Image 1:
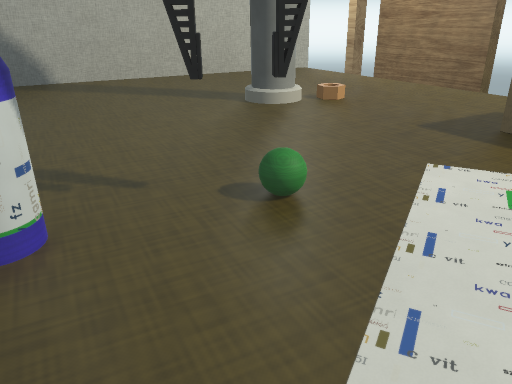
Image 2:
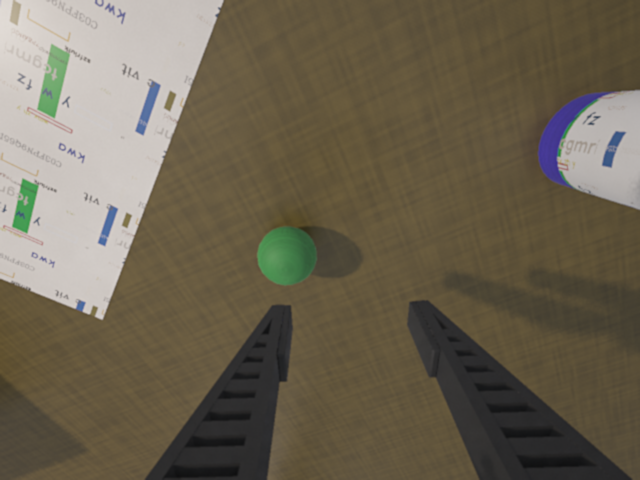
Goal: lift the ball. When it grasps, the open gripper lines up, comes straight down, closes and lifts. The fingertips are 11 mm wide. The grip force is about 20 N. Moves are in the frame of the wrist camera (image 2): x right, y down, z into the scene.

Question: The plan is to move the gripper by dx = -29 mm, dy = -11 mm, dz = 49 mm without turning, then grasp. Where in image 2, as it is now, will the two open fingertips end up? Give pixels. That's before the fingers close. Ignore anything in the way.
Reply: (246, 273) and (327, 271)

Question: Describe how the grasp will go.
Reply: It slips out of the fingers as they lift.

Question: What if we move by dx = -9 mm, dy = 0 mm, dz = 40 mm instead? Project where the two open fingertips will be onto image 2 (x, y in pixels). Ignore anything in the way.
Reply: (282, 296) and (368, 294)

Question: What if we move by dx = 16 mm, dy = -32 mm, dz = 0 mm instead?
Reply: (336, 231) and (451, 228)

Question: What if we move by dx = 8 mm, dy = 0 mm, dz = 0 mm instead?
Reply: (313, 316) and (428, 312)
